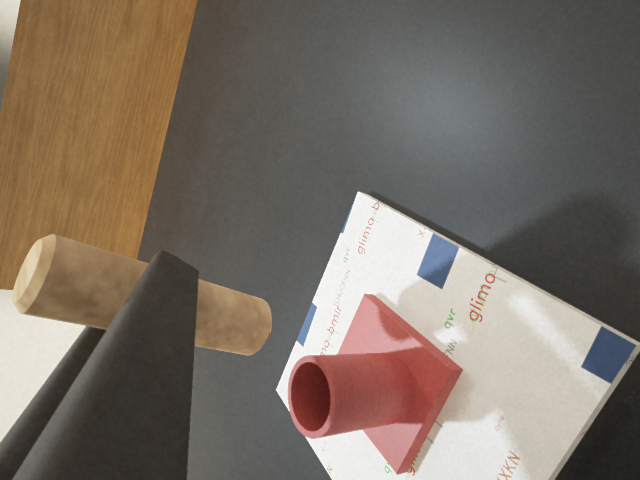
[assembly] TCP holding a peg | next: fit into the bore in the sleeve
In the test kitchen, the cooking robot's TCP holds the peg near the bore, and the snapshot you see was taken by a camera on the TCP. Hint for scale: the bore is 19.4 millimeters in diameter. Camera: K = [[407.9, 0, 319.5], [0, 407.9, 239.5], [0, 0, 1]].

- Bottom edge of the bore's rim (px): (310, 431)
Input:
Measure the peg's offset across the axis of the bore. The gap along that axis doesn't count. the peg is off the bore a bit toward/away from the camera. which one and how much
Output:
away, 20.0 mm
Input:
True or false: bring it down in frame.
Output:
True
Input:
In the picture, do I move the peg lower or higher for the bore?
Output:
Move it lower in the picture.
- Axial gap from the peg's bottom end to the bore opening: 6.3 mm
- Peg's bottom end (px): (257, 327)
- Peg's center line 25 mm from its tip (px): (192, 311)
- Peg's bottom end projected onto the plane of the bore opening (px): (272, 327)
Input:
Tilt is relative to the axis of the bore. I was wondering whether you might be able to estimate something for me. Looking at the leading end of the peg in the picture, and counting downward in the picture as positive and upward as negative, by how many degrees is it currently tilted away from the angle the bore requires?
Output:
+9°
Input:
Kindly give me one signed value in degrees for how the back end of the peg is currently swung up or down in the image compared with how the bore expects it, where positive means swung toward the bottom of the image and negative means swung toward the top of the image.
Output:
-9°
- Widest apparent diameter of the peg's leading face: 46 px
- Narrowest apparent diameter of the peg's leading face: 27 px
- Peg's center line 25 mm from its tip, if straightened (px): (184, 325)
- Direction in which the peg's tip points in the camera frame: [0.67, 0.33, 0.67]
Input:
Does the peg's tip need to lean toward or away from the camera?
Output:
It needs to lean toward the camera.
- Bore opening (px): (309, 395)
